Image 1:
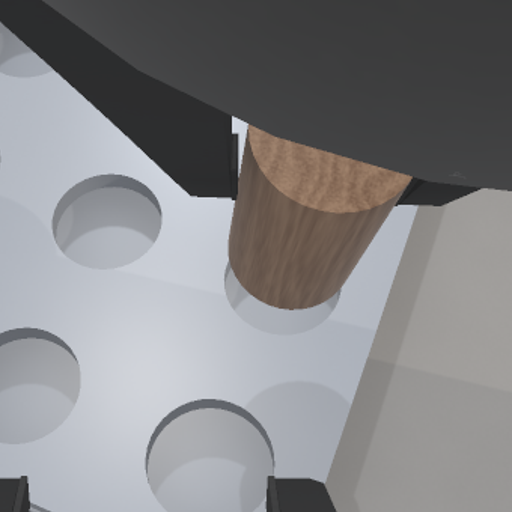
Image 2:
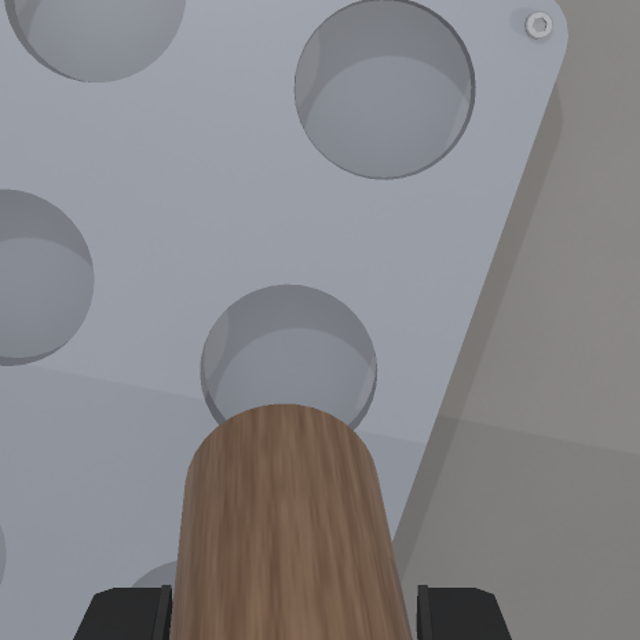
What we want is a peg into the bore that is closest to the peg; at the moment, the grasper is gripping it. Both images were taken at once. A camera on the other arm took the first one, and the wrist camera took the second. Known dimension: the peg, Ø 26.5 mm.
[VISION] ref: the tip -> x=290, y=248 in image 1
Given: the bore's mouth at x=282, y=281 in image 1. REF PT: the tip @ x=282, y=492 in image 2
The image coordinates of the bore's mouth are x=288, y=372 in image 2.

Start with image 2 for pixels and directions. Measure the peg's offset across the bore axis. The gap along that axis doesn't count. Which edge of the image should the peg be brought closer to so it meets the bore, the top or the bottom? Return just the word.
top
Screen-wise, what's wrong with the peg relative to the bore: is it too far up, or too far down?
It's too far down on the screen.
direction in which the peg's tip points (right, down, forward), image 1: [0.00, 0.35, 0.94]
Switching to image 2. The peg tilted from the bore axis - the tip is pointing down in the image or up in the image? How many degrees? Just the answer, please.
10.6 degrees up
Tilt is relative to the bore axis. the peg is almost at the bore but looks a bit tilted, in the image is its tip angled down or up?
its tip is angled up.
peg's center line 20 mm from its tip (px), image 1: x=303, y=216
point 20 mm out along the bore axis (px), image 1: x=286, y=241
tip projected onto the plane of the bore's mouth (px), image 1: x=282, y=315
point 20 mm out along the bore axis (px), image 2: x=284, y=402
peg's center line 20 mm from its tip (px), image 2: x=286, y=574
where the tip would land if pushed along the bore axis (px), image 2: x=289, y=427
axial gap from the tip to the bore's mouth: 33.5 mm
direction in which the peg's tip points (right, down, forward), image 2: [-0.06, -0.28, 0.96]
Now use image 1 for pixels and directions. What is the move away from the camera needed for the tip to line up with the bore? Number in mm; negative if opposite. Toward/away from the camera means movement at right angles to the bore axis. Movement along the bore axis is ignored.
9.1
